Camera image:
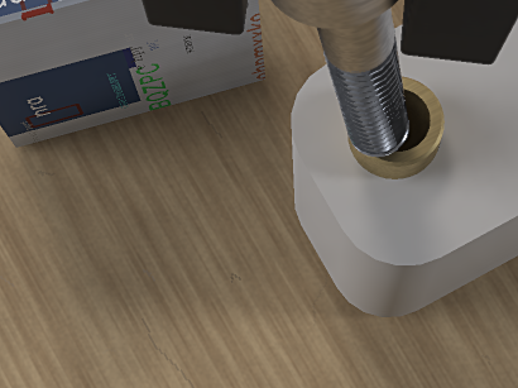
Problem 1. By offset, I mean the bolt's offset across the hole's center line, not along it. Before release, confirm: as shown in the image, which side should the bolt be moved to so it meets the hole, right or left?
Right
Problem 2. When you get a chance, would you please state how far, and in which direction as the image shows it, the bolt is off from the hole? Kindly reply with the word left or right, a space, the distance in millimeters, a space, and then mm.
left 2.1 mm
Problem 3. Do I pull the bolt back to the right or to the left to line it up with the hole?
right
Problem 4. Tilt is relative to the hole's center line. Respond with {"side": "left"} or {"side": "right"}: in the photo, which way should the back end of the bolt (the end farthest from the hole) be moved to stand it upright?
{"side": "right"}
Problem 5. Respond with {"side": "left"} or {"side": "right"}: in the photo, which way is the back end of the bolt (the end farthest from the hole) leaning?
{"side": "left"}
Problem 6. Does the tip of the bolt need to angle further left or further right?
Further left
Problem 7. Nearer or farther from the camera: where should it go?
farther
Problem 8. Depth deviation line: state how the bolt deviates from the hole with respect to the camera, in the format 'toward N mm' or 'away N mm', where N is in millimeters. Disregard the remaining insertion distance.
toward 2.0 mm
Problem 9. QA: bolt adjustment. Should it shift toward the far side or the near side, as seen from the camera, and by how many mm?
Far side, 2.0 mm
